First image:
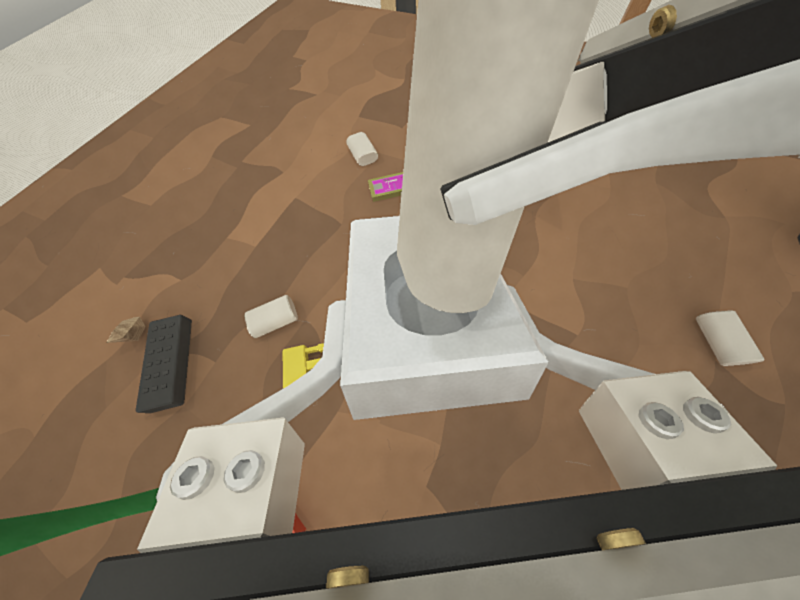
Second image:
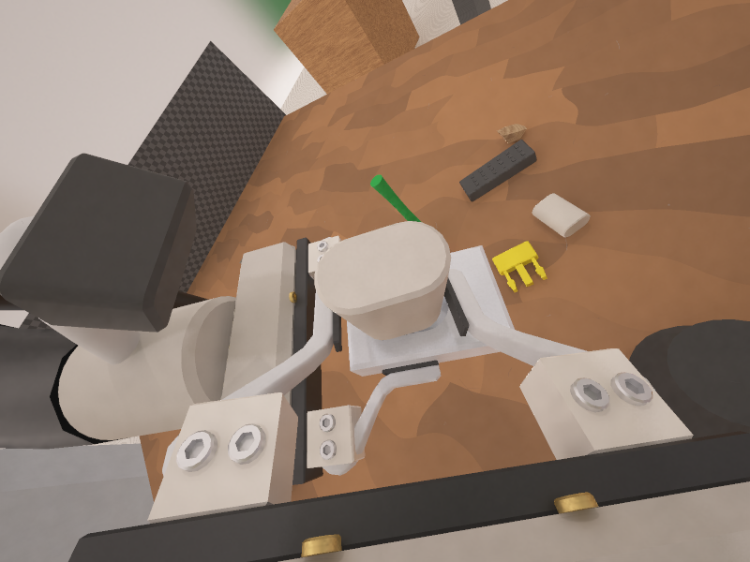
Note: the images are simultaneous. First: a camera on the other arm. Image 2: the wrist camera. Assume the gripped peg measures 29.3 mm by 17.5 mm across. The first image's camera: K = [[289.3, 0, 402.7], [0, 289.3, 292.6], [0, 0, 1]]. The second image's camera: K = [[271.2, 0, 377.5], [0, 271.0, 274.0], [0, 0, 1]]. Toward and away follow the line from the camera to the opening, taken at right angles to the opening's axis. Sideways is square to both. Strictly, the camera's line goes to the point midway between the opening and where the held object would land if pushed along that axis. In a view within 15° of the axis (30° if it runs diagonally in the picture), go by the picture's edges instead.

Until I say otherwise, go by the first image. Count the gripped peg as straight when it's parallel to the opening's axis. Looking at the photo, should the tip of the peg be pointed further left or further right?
It should be pointed further right.
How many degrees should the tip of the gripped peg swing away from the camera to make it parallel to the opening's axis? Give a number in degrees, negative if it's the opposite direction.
6
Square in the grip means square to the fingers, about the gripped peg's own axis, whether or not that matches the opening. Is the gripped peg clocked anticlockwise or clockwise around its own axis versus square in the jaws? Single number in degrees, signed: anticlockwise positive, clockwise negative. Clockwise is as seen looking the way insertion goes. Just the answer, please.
7
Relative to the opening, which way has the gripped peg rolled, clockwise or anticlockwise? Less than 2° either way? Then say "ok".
anticlockwise
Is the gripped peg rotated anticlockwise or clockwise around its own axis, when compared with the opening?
anticlockwise
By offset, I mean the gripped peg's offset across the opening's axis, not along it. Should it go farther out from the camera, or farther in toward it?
Farther out from the camera, 1.1 mm.
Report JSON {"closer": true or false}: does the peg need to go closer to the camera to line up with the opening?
{"closer": false}
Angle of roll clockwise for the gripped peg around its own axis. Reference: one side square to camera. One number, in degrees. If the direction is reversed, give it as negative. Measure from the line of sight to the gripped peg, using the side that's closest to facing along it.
-23
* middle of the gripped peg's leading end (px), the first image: [439, 272]
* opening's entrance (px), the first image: [427, 281]
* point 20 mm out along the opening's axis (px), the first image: [428, 202]
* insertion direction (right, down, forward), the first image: [0.05, 0.73, 0.68]
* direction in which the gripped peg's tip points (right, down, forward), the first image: [-0.09, 0.78, 0.62]
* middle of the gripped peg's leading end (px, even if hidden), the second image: [399, 311]
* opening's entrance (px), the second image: [404, 307]
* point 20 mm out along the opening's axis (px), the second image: [393, 285]
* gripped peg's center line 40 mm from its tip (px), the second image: [382, 271]
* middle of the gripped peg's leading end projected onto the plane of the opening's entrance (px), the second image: [401, 314]
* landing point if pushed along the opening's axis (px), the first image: [439, 285]
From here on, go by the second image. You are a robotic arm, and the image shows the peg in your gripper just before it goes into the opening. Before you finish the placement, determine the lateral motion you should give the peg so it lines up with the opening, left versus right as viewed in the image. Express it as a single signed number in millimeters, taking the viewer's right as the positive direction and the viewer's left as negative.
+2.2 mm
